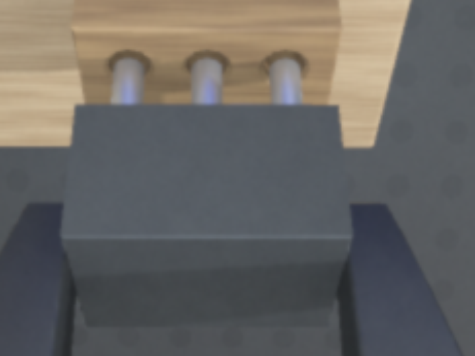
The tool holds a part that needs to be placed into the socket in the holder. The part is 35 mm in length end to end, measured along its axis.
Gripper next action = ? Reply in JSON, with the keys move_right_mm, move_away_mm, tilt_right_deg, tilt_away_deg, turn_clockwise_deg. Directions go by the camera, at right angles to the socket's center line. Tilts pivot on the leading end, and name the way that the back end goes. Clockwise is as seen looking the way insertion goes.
{"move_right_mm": 0.0, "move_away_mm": 0.0, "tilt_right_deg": 0, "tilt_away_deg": 0, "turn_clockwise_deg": 0}
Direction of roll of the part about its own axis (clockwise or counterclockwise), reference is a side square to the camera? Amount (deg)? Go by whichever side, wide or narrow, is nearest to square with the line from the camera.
0 degrees
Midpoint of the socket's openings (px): (206, 95)
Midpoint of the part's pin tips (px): (206, 96)
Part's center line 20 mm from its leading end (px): (206, 197)
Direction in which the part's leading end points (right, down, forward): [0.00, -0.85, 0.53]
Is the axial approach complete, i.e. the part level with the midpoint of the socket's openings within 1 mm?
Yes
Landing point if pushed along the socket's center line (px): (206, 95)
